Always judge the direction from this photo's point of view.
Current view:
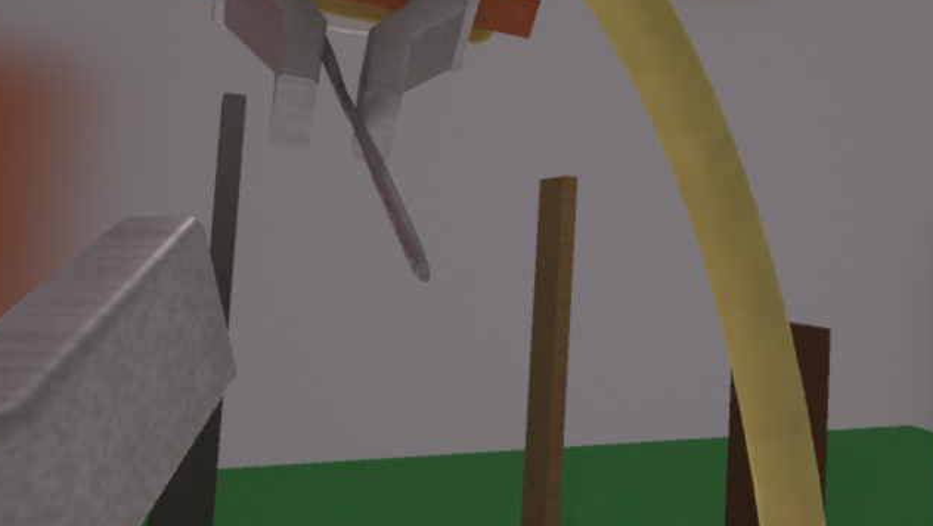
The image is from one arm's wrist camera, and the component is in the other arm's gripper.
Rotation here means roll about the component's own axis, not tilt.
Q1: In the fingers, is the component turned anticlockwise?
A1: Yes
